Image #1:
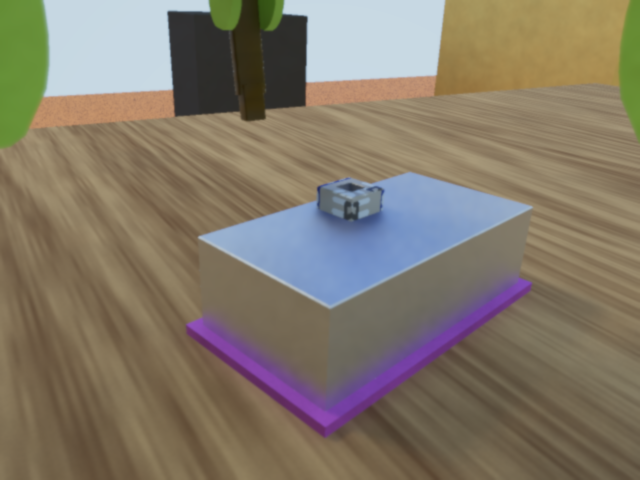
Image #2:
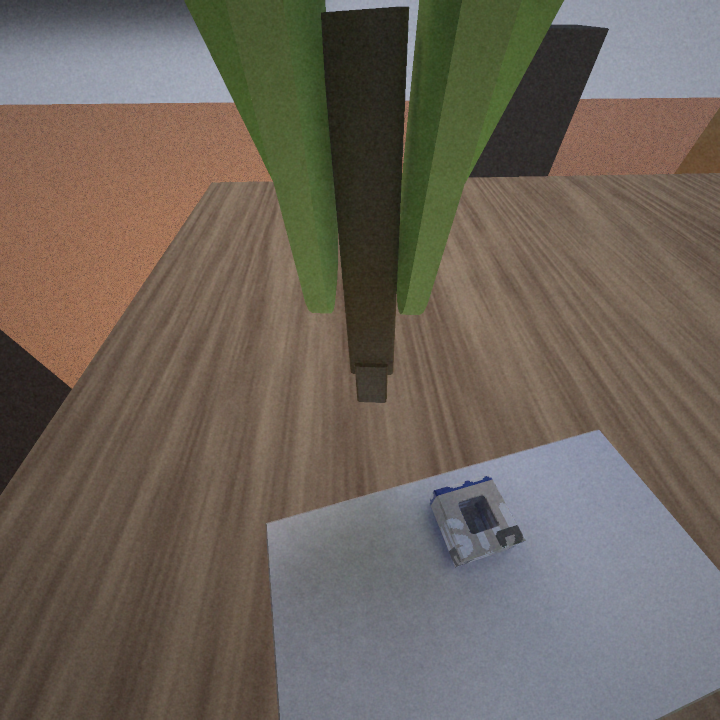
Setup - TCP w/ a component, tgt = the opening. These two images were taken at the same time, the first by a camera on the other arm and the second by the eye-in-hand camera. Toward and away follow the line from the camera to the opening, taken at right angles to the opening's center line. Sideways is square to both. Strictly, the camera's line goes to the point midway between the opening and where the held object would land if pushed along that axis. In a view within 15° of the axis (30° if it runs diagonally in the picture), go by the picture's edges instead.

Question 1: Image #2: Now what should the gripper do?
Tilt the component's back end 5° to the right and 5° nearer to the camera, pivoting on its tip. Twist it 20° anticlockwise, as seen from its back end. Shift the component 30.1 mm to the right and 7.4 mm nearer to the camera. Then slide it straight in.
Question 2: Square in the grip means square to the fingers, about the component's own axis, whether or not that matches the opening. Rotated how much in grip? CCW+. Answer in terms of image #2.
-4°
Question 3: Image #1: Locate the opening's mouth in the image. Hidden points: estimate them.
x=350, y=186
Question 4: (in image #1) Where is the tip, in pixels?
x=253, y=119
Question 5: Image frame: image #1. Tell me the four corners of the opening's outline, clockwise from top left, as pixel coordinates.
x=335, y=186, x=350, y=182, x=366, y=187, x=351, y=191
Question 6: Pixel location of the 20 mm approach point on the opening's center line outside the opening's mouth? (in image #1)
x=354, y=122
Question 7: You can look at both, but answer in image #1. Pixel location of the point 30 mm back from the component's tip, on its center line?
x=243, y=13
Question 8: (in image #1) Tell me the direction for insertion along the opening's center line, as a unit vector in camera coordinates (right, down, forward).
[-0.03, 0.92, 0.40]
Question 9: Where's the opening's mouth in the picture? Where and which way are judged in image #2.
x=478, y=513
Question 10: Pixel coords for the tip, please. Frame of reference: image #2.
x=372, y=391
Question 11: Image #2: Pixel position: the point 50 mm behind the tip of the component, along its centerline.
x=366, y=93
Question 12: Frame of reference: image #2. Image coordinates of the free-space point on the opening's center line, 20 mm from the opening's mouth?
x=511, y=482
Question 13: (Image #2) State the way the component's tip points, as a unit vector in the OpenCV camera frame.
[0.04, 0.73, 0.68]
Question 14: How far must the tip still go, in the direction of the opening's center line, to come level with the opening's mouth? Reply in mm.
18.6 mm
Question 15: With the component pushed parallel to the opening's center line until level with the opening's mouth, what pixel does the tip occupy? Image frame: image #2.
x=370, y=432
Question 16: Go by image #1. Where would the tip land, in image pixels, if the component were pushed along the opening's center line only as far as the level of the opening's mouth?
x=254, y=178
